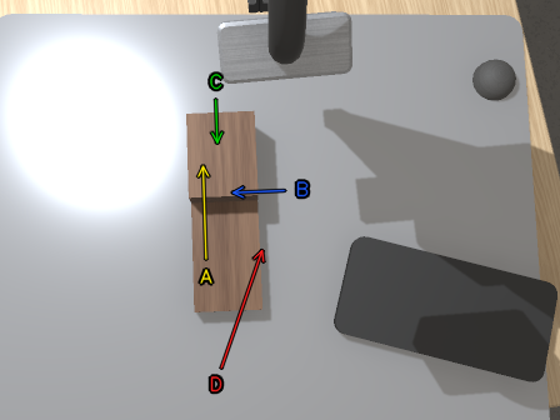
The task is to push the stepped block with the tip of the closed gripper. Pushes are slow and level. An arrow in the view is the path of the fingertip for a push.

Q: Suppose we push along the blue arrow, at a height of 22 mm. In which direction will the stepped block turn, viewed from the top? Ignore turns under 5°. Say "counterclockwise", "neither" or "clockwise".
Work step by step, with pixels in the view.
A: The push goes from (284, 190) to (233, 192).
In the view, it goes mostly left.
The center of mass is at (224, 193).
The push's line passes through the center of mass.
Pushing left, through the center of mass, slides it with almost no turn.
Answer: neither
